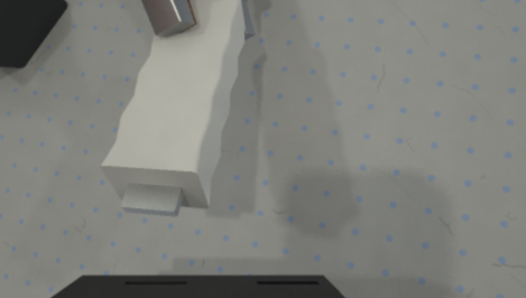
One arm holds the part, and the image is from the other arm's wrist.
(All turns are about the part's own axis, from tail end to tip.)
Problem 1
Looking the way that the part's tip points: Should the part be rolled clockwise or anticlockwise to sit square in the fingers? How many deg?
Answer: Clockwise, 26.0°
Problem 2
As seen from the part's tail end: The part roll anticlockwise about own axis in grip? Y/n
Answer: Yes
